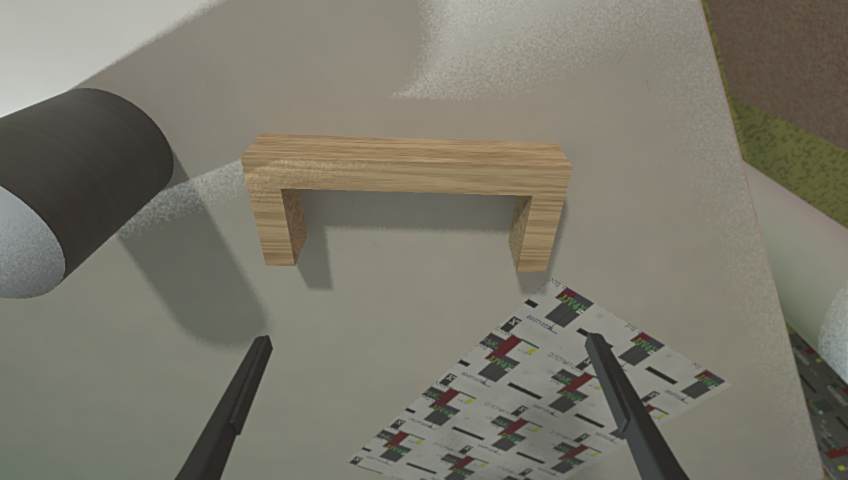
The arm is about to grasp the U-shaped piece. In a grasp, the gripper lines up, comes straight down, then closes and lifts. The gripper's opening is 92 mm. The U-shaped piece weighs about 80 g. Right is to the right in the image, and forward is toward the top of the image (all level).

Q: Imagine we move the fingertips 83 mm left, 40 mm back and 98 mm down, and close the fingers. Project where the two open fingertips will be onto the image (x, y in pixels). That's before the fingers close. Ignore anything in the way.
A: (189, 251) and (358, 249)

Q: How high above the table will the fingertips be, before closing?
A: 37 mm

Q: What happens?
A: The fingers miss it, and close on air.

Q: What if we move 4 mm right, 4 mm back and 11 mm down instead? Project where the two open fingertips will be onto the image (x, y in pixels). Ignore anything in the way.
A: (298, 324) and (585, 321)

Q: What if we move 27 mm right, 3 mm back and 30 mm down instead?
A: (374, 282) and (632, 279)
